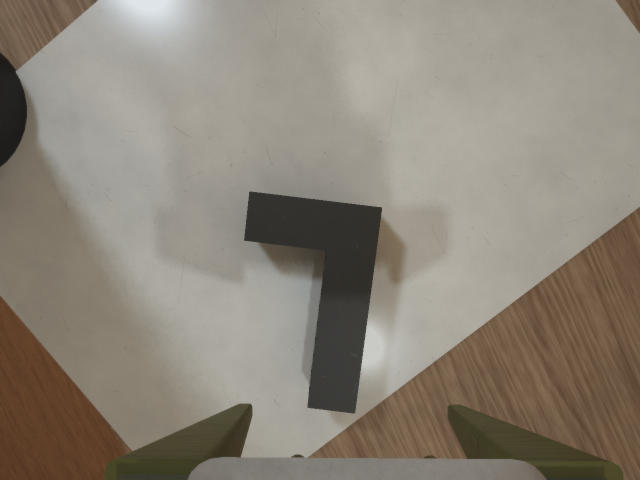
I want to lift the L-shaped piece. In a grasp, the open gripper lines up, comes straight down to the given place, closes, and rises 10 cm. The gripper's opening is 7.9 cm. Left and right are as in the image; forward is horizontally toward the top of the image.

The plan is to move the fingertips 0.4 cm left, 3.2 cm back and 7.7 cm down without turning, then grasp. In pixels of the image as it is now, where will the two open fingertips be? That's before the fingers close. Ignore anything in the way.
(269, 397) and (398, 398)

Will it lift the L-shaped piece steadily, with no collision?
Yes

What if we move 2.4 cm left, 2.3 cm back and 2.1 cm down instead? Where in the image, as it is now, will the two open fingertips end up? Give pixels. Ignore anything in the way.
(210, 434) and (381, 435)

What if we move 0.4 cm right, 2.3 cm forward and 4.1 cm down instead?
(275, 324) and (431, 325)

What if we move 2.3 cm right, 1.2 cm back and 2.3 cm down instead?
(311, 410) and (482, 411)

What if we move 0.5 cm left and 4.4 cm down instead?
(258, 367) and (410, 368)
